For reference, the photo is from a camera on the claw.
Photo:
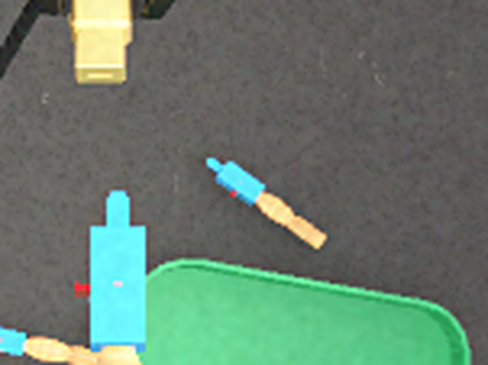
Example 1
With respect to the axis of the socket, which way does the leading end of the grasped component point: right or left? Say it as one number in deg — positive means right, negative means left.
0
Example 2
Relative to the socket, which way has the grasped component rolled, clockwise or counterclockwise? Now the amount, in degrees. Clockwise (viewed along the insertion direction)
Can't tell exactly from this view: somewhere between 57 degrees clockwise and 13 degrees counterclockwise. I'd look again from closer, or from another side.
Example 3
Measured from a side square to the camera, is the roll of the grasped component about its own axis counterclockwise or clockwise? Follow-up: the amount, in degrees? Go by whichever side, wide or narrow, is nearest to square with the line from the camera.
Unclear from this view: somewhere between 23 degrees clockwise and 47 degrees counterclockwise. A closer look or another angle would help.
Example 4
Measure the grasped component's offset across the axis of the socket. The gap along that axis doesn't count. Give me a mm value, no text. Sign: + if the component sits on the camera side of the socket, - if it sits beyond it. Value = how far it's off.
4.9
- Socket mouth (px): [100, 75]
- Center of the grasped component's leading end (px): [118, 192]
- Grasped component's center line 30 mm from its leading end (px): [117, 348]
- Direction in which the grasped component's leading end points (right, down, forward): [0.00, -0.93, 0.37]
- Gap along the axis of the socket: 28.6 mm
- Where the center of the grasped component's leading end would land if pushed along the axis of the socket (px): [118, 63]
